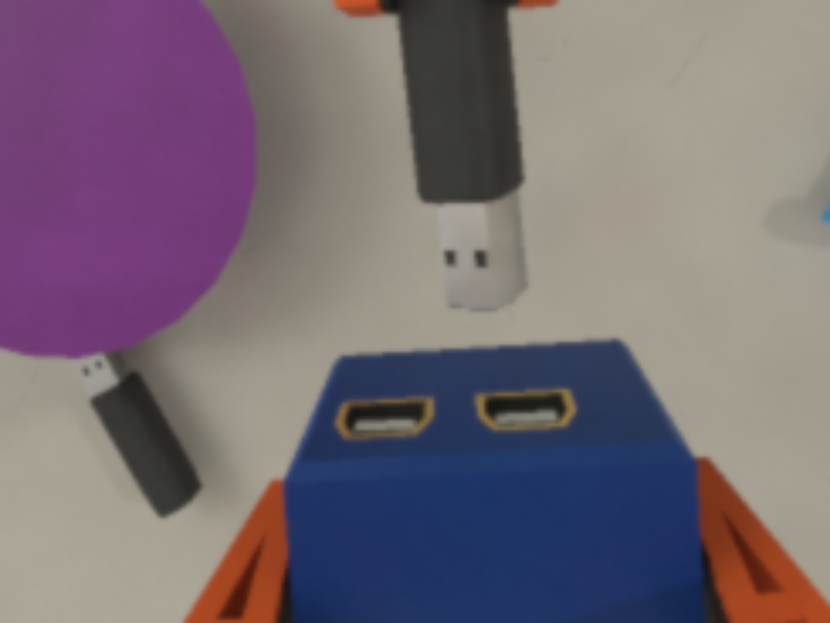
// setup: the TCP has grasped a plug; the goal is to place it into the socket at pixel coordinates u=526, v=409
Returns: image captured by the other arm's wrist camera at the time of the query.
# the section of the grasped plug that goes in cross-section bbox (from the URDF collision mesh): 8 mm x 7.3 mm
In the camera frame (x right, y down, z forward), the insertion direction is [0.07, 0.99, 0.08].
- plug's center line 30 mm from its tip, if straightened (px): [465, 26]
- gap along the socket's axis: 11.2 mm
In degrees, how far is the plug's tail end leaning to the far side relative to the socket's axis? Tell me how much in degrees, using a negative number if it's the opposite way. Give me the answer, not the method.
-3
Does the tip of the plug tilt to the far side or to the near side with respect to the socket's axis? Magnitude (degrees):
far side, 3 degrees
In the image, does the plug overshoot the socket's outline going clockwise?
Yes.
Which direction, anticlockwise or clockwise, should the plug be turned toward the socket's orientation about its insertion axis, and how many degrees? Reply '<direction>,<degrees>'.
anticlockwise,23
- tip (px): [483, 298]
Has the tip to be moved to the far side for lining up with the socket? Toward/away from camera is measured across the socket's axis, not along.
no
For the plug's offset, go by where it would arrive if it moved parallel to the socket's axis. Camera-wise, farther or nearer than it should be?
Farther
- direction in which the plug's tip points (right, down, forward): [0.11, 0.99, 0.12]
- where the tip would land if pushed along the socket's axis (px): [490, 396]
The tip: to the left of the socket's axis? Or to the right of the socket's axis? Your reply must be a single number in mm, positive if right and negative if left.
-3.8
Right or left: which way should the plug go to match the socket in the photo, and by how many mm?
Right, 3.8 mm
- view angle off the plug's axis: 72 degrees
